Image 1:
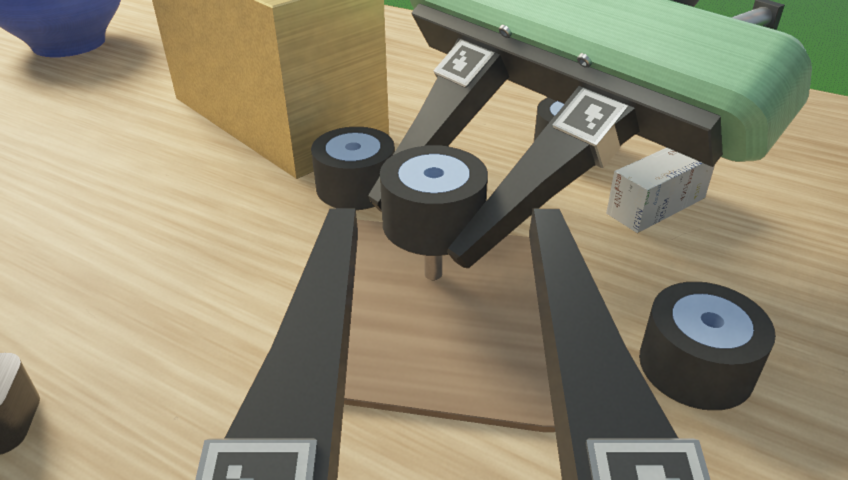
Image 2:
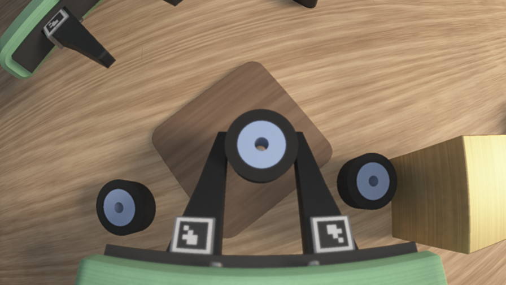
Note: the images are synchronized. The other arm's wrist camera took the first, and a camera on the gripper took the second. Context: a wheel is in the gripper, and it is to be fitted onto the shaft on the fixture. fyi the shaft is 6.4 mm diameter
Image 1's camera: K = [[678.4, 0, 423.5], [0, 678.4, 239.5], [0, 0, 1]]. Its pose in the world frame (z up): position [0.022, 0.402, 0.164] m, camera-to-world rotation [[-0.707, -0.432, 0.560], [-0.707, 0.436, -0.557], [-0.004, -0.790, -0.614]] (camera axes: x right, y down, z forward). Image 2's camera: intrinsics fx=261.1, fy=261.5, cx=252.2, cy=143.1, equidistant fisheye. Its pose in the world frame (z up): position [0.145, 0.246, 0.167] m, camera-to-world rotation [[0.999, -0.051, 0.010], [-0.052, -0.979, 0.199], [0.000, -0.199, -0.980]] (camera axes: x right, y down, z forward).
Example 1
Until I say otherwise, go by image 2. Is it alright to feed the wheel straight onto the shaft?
Yes. It's lined up and straight, so guide it straight on.

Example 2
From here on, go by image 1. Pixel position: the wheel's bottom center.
(433, 225)

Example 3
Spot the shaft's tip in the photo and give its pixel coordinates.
(433, 225)

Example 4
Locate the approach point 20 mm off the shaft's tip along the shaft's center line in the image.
(434, 175)

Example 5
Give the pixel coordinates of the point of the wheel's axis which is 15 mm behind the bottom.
(433, 188)

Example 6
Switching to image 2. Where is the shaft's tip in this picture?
(260, 151)

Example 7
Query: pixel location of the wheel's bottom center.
(260, 151)

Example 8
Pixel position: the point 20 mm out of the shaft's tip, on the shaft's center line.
(261, 144)

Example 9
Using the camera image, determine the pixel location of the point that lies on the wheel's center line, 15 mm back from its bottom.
(261, 146)

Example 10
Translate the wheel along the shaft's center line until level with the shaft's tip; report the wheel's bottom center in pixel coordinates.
(260, 151)

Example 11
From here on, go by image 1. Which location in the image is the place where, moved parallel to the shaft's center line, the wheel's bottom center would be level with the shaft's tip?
(433, 225)
